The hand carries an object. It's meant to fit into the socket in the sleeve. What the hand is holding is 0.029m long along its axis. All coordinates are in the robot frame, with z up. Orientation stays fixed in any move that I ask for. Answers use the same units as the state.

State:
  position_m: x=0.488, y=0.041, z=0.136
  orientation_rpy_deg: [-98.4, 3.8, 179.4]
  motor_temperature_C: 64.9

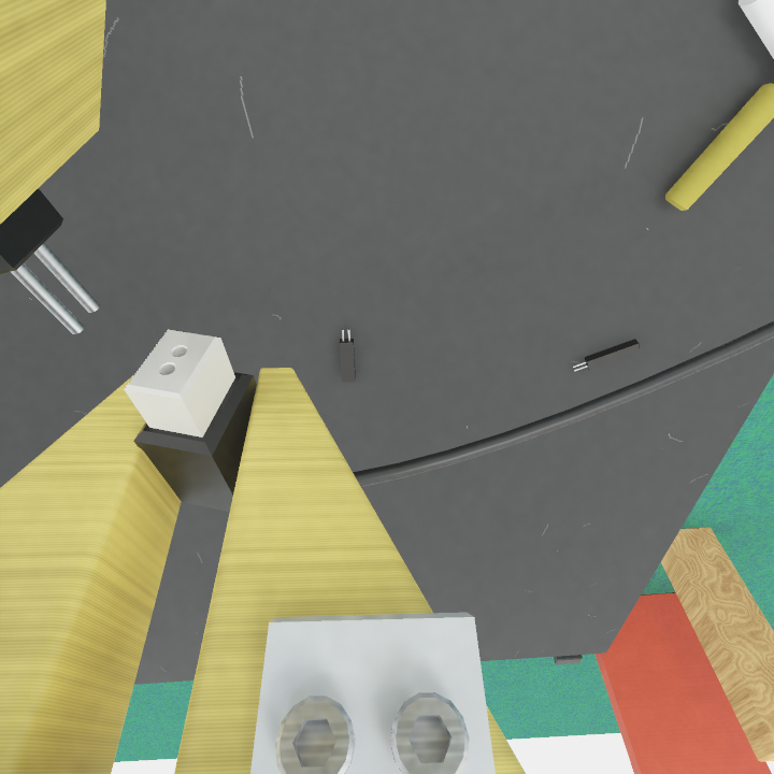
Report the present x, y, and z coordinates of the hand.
x=0.488, y=0.041, z=0.136
